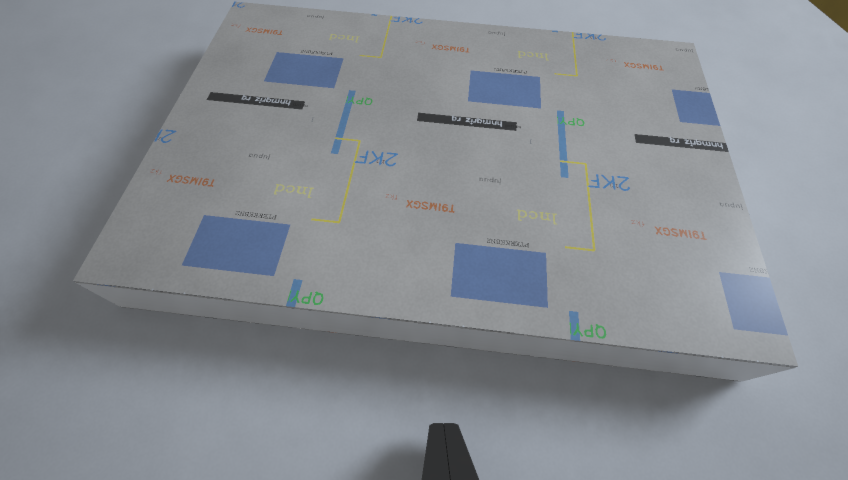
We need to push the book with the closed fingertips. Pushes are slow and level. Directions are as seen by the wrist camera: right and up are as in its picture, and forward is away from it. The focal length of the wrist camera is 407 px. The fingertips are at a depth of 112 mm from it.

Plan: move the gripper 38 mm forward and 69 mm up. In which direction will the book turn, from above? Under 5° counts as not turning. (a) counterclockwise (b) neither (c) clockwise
b
